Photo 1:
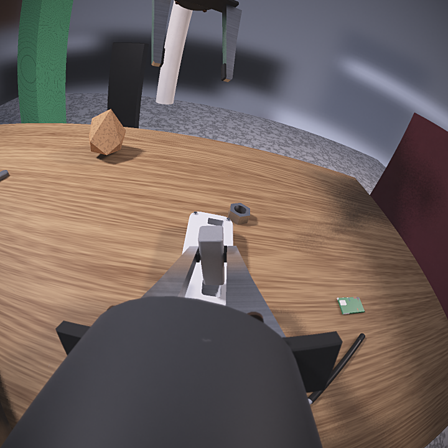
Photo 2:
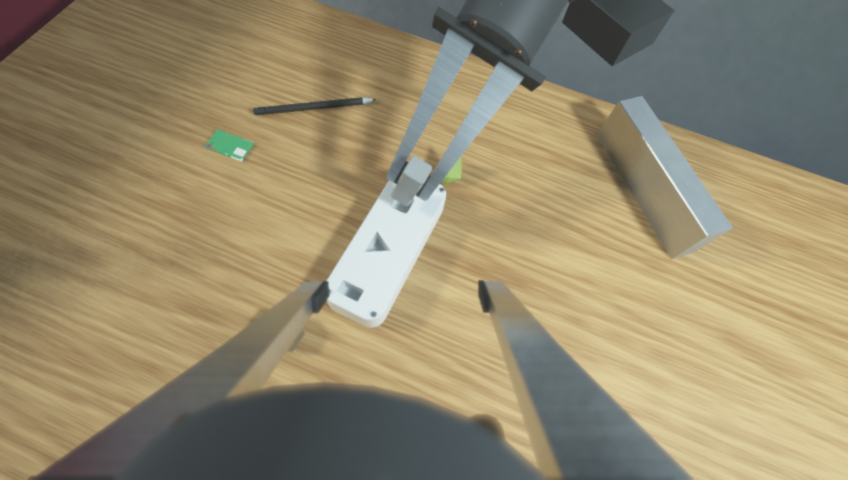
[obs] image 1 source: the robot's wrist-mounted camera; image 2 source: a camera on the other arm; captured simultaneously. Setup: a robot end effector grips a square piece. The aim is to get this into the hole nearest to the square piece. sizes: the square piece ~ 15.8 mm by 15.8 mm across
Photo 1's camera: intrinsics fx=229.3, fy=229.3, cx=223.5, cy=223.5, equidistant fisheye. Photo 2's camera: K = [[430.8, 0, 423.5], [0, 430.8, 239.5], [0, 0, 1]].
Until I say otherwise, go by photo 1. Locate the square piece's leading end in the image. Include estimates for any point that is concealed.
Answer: x=214, y=277
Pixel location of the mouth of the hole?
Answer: x=211, y=287
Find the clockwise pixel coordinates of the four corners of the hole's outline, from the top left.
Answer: x=202, y=278, x=221, y=281, x=220, y=297, x=201, y=294
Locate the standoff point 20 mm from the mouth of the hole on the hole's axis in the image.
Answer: x=216, y=273
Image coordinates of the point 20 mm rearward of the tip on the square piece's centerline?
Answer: x=212, y=259
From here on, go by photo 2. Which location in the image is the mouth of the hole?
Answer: x=402, y=202
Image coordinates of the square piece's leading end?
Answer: x=403, y=193
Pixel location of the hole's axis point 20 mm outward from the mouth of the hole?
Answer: x=402, y=189
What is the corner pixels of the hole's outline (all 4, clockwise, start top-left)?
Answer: x=397, y=191, x=415, y=199, x=406, y=214, x=388, y=206
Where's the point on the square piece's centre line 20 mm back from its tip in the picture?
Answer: x=409, y=183
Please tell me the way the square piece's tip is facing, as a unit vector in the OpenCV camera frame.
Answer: [-0.27, 0.26, 0.93]
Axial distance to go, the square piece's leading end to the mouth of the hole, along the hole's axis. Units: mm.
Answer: 14.5 mm
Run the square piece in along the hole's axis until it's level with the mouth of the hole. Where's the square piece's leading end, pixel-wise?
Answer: x=402, y=203
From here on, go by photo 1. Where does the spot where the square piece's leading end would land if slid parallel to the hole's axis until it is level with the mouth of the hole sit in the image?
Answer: x=210, y=287
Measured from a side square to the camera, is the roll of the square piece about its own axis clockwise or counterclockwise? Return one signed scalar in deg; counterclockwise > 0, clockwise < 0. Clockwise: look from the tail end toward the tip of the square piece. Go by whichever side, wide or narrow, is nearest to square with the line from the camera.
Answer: -6
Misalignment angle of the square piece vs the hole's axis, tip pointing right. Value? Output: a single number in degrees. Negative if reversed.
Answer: 15
